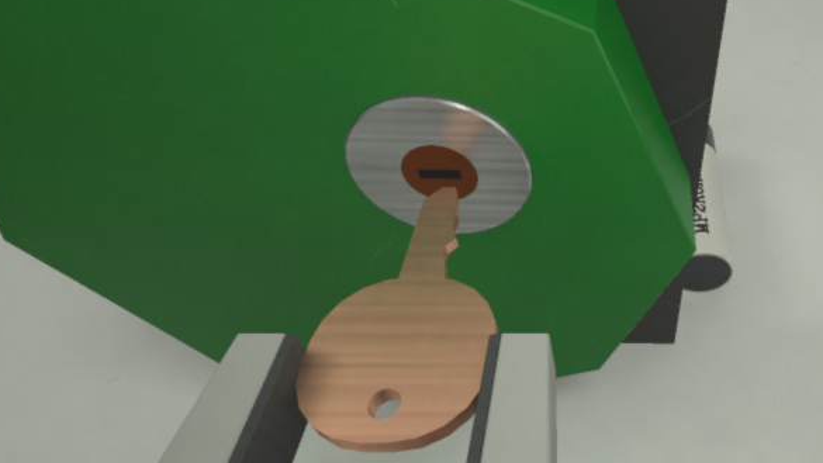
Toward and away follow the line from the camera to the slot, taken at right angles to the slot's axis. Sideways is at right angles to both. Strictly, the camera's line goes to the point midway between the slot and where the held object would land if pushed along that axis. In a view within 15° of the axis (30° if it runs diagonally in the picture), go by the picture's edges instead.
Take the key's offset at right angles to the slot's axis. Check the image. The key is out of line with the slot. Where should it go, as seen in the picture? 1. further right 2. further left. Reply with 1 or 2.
2
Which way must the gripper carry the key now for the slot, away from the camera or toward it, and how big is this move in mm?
Away from the camera, 1 mm.
